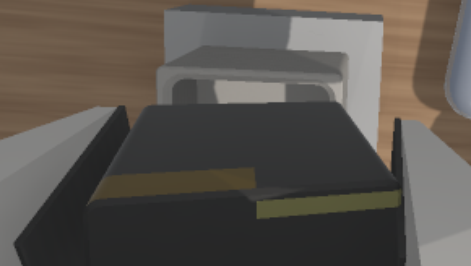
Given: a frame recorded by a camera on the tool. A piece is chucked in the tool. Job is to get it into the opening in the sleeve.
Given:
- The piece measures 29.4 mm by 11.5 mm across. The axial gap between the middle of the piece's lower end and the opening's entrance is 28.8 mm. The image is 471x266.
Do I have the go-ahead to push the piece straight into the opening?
No. Tilt the piece's back end 14° left, pivoting on its leading end. Move the piece 6 mm left and 5 mm down in the image. Then push it straight in.
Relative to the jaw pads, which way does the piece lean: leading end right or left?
left
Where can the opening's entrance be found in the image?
(249, 117)
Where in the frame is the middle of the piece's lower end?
(247, 138)
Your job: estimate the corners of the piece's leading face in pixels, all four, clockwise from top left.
(145, 107), (339, 103), (336, 165), (146, 176)
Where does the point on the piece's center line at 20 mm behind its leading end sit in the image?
(251, 192)
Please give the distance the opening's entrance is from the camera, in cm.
11.6 cm
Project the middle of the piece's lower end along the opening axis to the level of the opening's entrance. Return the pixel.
(279, 93)
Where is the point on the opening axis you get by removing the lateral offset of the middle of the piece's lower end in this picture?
(207, 171)
